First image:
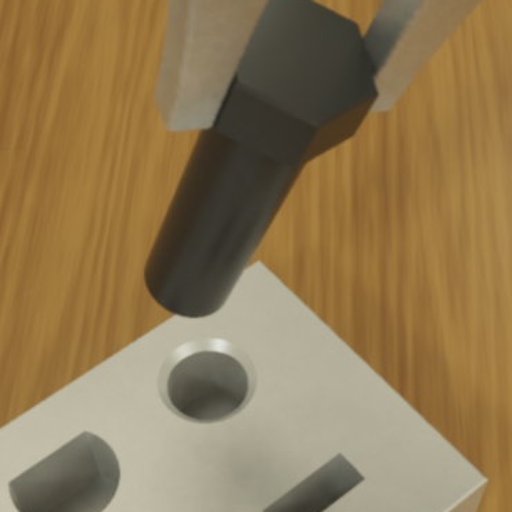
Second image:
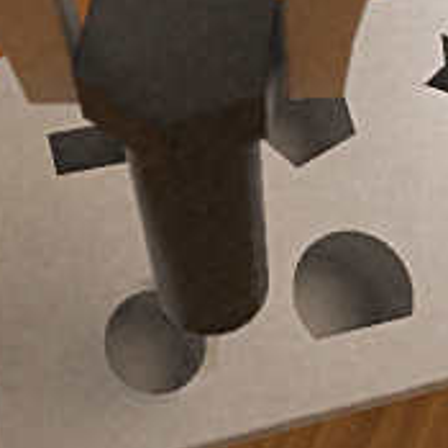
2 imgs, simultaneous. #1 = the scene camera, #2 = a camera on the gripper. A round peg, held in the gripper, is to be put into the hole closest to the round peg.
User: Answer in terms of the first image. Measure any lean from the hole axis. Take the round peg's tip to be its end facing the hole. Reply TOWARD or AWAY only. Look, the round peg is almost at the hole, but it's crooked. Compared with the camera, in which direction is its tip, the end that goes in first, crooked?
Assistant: AWAY

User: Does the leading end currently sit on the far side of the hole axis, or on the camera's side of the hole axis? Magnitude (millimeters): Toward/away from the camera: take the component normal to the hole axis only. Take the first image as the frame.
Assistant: 1.1 mm to the camera's side

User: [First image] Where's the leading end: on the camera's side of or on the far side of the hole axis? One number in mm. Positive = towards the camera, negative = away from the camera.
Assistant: 1.1

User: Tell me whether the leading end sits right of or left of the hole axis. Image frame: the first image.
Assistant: Left

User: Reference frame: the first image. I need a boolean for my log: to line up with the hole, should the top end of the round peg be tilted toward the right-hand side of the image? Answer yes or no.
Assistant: no

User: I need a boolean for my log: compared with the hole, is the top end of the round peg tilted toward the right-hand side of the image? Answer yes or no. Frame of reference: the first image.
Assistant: yes

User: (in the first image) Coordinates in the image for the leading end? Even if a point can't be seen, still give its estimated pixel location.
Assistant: (185, 284)

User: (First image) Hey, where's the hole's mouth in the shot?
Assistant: (207, 379)

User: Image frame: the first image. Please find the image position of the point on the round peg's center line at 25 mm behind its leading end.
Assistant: (223, 206)

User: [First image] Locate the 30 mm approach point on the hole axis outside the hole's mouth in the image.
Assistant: (195, 294)

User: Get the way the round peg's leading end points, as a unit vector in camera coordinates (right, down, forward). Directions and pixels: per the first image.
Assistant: [-0.32, 0.40, 0.86]

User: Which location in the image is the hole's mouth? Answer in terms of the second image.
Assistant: (157, 339)

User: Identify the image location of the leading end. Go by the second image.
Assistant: (213, 289)

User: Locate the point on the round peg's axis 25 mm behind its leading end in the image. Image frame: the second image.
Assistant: (201, 201)

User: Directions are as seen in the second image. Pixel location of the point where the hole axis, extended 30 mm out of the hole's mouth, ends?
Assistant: (193, 300)

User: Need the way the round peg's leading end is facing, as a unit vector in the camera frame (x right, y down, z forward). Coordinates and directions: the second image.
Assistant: [0.04, 0.58, 0.82]

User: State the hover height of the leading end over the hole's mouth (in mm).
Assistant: 34.7

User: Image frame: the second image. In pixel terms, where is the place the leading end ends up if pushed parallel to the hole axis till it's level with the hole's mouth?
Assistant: (168, 336)

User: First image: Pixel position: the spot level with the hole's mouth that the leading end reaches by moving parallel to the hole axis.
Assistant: (199, 385)
